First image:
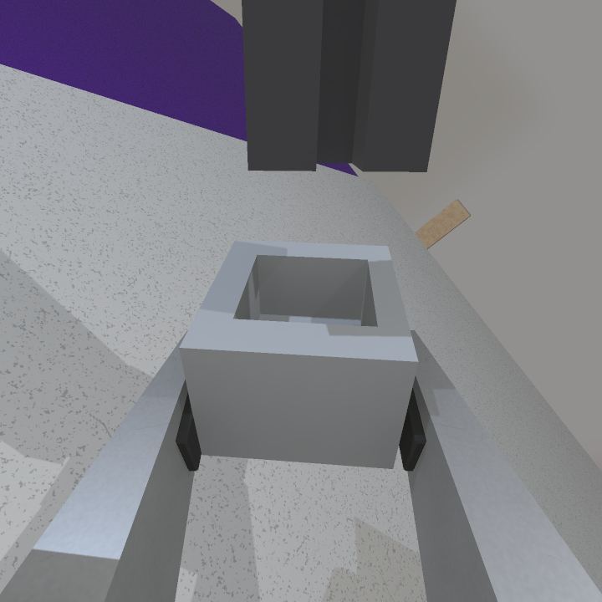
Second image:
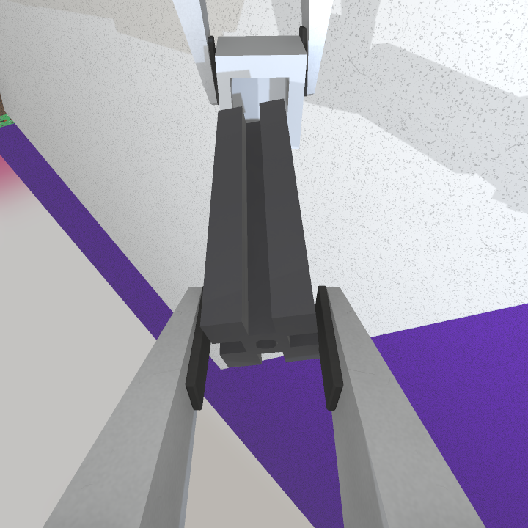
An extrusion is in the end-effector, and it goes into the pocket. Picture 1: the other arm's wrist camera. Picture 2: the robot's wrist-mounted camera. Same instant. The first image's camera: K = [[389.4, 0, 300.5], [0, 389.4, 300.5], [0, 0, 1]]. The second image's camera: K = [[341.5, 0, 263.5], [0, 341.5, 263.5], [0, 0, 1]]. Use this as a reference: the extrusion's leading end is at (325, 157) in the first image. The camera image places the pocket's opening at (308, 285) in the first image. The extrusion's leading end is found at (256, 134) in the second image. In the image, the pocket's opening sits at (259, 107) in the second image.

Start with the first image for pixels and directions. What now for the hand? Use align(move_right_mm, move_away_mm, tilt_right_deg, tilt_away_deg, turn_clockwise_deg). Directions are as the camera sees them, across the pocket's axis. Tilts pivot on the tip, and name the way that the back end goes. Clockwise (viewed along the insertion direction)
align(-2.6, 0.1, -1, -5, 10)

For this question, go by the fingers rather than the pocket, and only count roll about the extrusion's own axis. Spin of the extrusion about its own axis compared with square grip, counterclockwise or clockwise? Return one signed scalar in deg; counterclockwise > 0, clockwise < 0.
10
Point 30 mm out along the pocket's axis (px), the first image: (312, 156)
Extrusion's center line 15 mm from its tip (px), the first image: (330, 70)
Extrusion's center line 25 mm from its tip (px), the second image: (258, 166)
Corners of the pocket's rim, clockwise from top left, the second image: (229, 78), (289, 77), (286, 134), (233, 135)
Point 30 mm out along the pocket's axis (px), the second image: (262, 134)
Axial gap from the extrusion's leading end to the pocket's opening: 29.8 mm
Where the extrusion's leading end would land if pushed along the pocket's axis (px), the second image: (255, 108)
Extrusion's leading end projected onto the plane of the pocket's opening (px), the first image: (319, 286)
